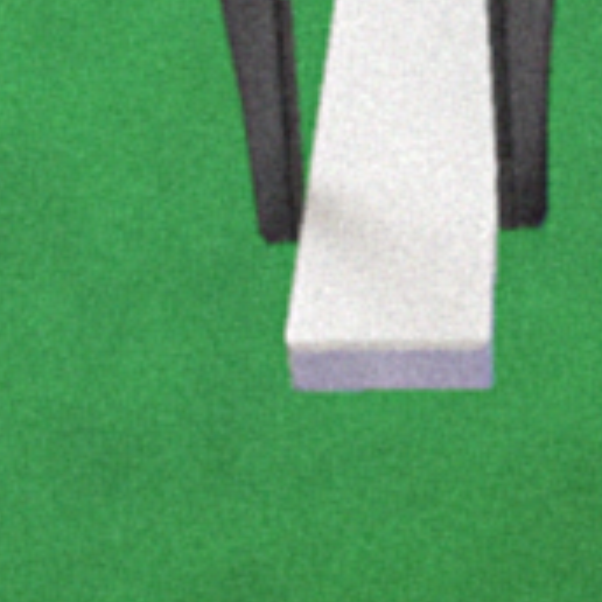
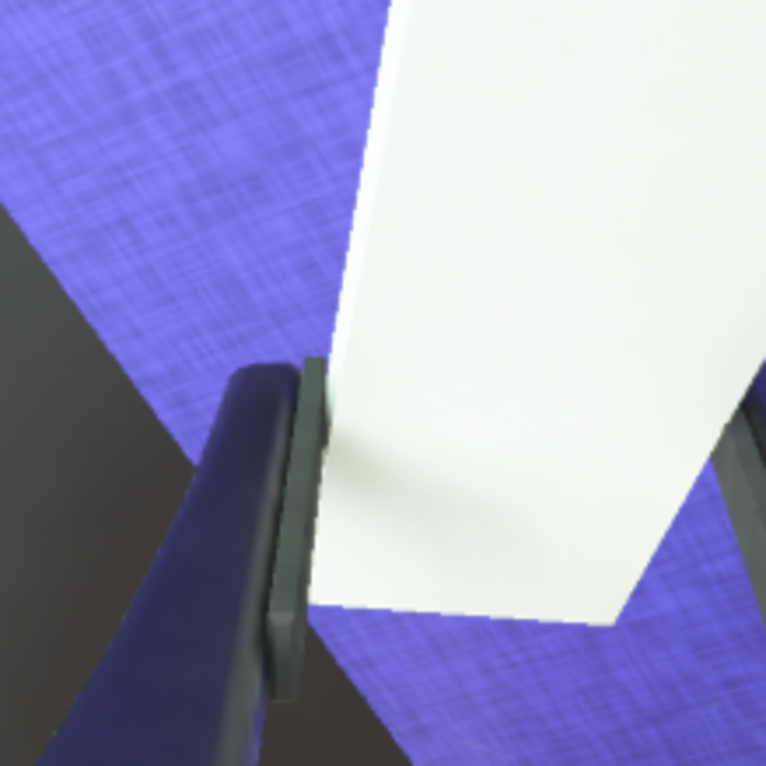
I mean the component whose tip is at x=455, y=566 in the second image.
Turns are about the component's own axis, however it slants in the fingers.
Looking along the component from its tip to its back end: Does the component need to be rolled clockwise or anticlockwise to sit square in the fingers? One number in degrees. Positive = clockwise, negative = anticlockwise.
2
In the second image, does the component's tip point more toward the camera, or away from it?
away
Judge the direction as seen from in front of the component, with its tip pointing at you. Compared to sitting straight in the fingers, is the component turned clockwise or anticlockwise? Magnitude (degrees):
2° anticlockwise
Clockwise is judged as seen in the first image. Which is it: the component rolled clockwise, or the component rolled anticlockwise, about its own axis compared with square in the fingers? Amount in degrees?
2° anticlockwise
